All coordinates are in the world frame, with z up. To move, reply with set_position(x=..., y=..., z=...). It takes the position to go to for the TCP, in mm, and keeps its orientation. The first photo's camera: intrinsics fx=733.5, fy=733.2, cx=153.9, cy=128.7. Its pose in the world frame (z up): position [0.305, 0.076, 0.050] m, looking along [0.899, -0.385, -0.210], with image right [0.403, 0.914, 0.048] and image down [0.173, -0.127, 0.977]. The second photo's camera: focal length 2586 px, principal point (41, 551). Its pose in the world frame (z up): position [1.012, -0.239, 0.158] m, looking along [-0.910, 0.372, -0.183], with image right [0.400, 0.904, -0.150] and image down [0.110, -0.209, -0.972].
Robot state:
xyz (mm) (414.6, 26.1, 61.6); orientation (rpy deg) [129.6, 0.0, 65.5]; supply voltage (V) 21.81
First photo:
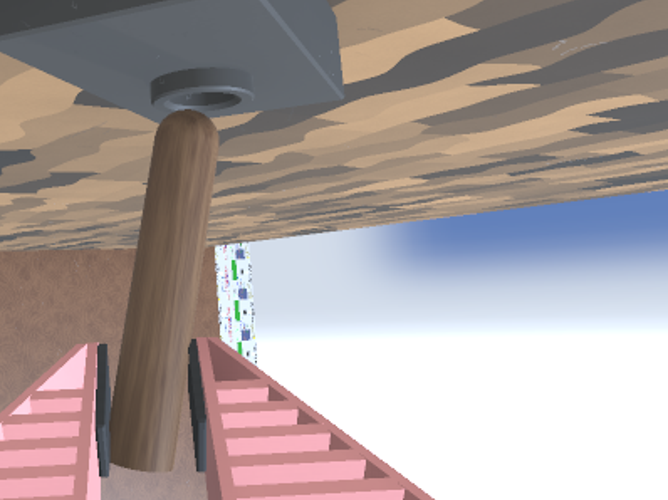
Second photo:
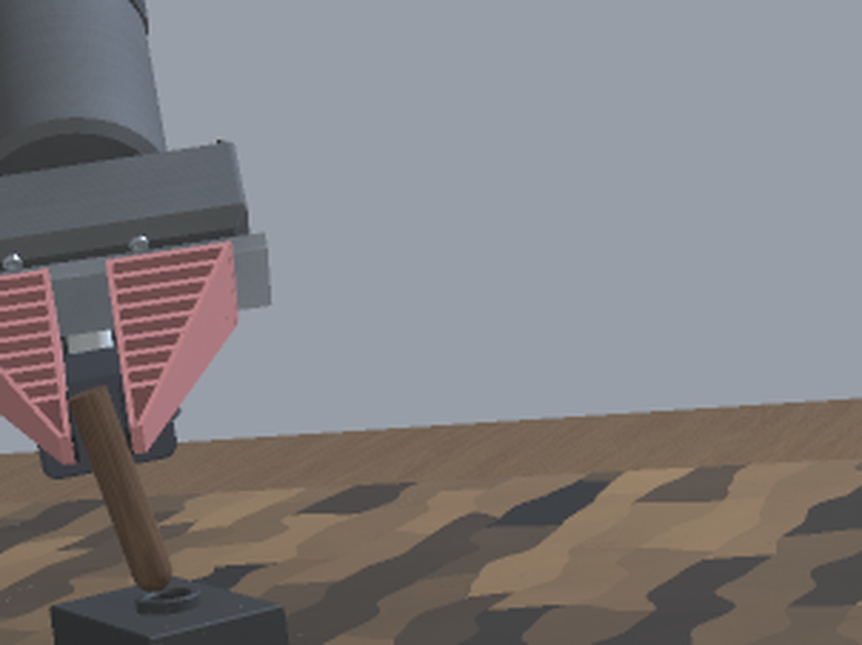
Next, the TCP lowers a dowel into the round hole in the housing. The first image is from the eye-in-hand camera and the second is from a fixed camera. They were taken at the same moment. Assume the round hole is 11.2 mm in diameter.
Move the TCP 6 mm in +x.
set_position(x=420.6, y=26.1, z=61.6)
